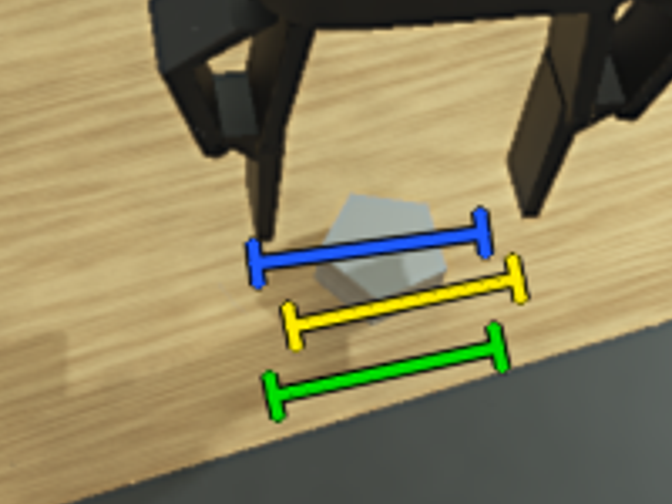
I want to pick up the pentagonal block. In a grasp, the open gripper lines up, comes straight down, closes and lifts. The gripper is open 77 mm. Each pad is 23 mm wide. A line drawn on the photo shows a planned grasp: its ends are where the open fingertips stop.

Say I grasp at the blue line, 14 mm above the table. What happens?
It's held firmly, and lifts cleanly.
